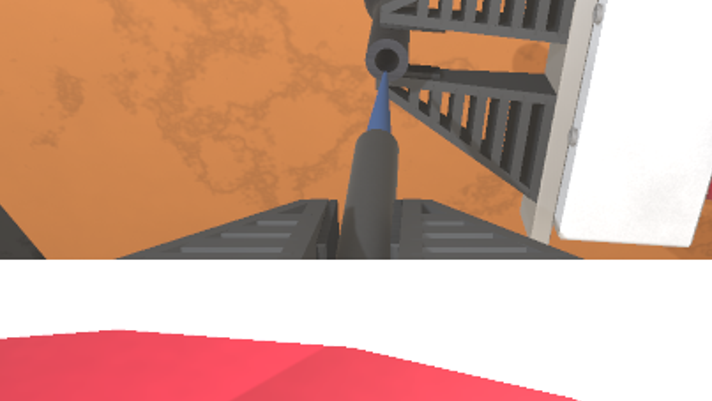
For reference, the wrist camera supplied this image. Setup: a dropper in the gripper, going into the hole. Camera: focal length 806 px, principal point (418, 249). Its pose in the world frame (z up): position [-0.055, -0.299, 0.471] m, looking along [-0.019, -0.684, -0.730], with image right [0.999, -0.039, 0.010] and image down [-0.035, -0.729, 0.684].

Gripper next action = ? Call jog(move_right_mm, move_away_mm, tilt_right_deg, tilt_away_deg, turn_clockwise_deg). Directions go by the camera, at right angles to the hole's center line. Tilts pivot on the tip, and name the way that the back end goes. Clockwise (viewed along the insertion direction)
jog(0.0, 0.0, 0, 0, 0)
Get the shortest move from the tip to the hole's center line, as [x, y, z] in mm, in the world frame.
[0.0, 0.0, 0.0]
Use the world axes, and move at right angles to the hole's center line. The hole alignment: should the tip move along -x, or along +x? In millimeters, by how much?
0 mm
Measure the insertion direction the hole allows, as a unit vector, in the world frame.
[0.00, -0.23, -0.97]
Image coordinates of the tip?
(385, 73)
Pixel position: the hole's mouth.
(387, 60)
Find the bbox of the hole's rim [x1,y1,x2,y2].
[374, 48, 399, 72]
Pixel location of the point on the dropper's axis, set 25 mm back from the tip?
(381, 108)
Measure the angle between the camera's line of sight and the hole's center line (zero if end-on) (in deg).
17°
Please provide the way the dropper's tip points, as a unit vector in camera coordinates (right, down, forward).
[0.00, -0.50, 0.87]
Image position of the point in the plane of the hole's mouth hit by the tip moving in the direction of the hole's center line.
(387, 60)
